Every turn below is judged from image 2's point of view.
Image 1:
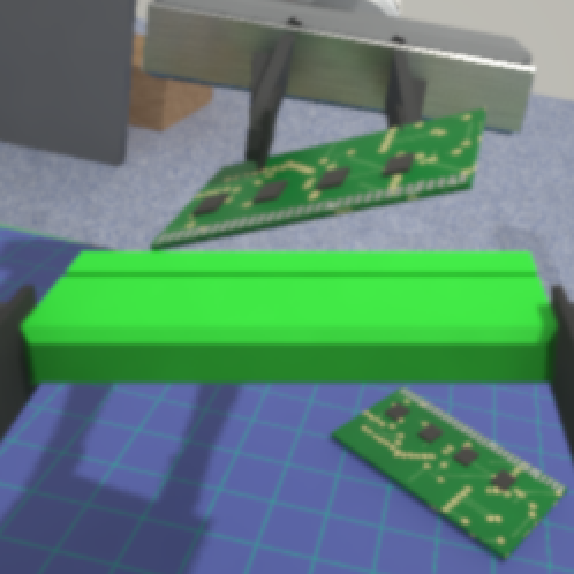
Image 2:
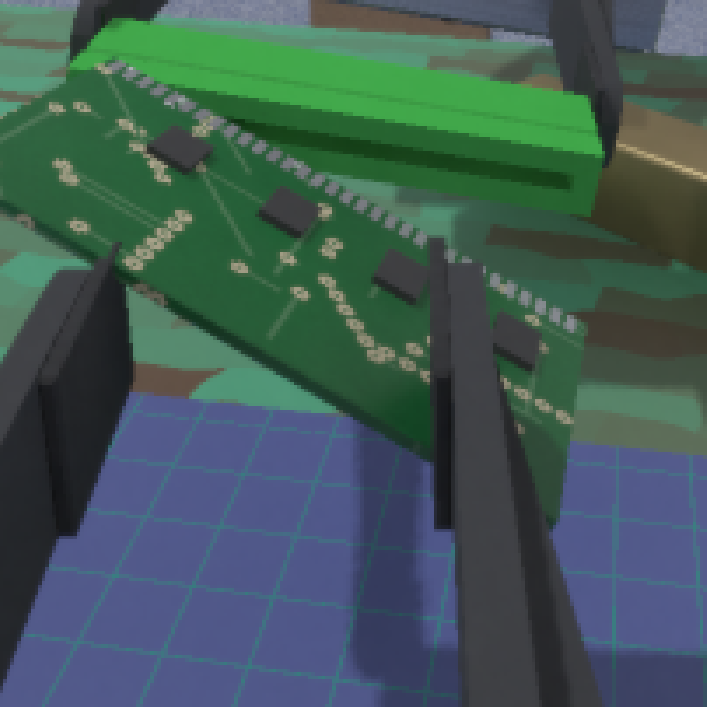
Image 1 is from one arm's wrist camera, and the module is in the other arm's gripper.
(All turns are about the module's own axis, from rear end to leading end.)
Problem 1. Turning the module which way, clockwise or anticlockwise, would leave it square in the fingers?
Anticlockwise
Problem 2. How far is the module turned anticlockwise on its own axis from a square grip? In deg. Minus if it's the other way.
-27.8
